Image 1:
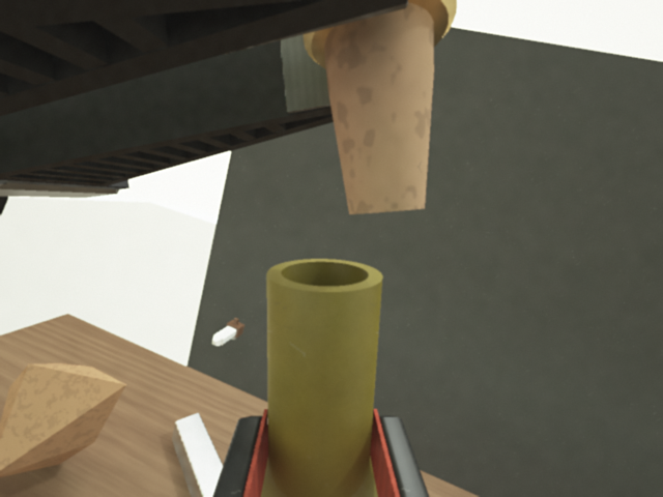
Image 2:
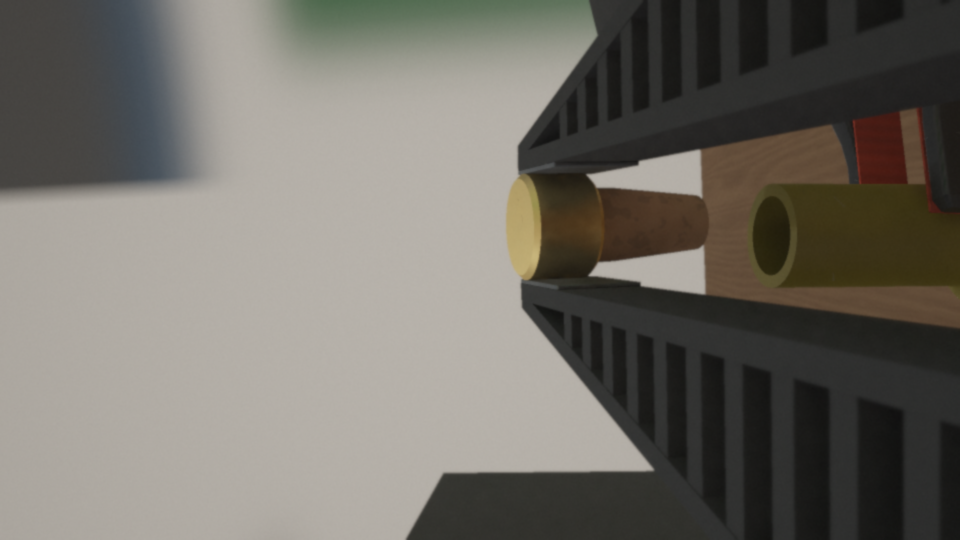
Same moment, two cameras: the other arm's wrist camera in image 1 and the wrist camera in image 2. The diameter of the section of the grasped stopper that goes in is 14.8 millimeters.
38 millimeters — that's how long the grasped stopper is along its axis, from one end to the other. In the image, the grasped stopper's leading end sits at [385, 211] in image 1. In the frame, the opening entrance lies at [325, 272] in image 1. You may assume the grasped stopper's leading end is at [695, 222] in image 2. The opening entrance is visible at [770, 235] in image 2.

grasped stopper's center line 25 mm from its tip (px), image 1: [376, 34]
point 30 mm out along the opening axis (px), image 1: [330, 90]
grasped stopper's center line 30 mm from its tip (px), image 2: [556, 226]
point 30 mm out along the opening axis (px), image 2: [621, 236]
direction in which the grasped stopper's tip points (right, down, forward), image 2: [0.97, -0.04, 0.23]
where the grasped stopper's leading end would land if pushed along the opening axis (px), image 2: [747, 222]
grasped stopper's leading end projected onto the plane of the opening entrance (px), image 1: [380, 282]
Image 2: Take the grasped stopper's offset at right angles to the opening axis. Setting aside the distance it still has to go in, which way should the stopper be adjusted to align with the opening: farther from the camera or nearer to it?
Nearer
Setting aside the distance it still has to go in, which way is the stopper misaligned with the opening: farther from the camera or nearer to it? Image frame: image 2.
Farther
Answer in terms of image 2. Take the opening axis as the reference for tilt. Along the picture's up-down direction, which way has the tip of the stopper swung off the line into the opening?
Upward
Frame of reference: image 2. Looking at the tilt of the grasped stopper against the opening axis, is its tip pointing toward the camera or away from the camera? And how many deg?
away, 7°
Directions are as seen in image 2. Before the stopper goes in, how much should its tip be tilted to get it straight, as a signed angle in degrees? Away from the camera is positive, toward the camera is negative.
-7°
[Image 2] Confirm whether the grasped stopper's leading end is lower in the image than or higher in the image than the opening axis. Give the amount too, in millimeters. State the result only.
higher, 2.7 mm
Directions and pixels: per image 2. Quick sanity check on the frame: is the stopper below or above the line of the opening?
Above
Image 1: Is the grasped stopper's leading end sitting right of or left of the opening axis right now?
right
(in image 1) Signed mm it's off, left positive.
-9.5 mm
